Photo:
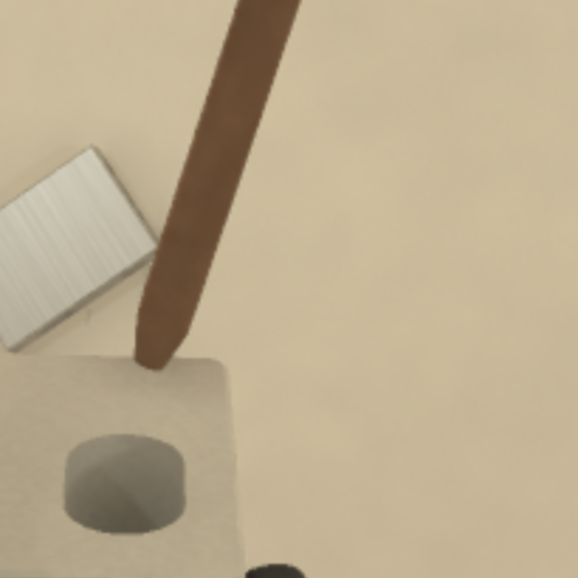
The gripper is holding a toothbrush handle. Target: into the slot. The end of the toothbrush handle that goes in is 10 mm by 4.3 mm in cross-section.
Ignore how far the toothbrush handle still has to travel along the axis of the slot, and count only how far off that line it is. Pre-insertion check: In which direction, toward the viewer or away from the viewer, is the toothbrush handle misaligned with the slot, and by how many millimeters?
Away from the viewer, 20 mm
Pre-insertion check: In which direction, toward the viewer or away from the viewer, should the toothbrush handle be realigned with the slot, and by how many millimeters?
Toward the viewer, 20 mm
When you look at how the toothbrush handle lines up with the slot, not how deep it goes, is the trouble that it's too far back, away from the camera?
Yes
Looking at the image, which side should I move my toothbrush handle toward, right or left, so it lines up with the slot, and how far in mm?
Left, 2 mm
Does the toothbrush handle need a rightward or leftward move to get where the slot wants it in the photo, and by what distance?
Leftward, 2 mm
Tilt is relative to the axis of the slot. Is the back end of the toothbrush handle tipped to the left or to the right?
right
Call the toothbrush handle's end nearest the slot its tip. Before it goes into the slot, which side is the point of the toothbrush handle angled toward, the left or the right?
It's angled toward the left.
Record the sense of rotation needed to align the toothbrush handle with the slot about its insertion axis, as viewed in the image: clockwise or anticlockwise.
anticlockwise
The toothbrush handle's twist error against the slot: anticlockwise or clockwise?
The twist error is clockwise.
